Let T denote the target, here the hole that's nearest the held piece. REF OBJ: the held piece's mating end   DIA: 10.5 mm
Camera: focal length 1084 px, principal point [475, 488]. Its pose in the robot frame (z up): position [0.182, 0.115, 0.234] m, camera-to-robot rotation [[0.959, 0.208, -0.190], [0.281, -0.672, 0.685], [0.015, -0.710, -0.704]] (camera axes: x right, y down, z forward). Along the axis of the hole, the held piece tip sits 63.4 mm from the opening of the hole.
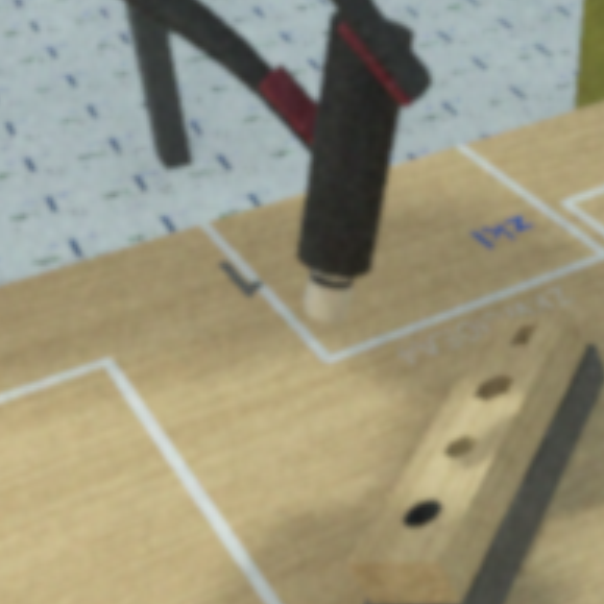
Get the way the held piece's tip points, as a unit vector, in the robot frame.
[-0.15, -0.22, -0.96]
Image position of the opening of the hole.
[422, 513]
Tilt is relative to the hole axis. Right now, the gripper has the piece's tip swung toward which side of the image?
Left
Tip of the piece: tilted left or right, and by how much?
Left by 33°
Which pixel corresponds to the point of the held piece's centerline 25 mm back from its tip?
[341, 214]
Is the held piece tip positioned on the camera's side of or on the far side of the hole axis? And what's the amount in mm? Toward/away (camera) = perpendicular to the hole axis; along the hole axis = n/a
0.8 mm to the far side
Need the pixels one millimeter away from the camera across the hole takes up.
2.0
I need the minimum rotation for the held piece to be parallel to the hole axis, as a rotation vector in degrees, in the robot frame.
[11, -32, 6]
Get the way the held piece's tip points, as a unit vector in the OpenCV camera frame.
[-0.22, 0.80, 0.56]
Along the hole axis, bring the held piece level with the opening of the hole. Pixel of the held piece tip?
[428, 508]
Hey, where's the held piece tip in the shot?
[325, 312]
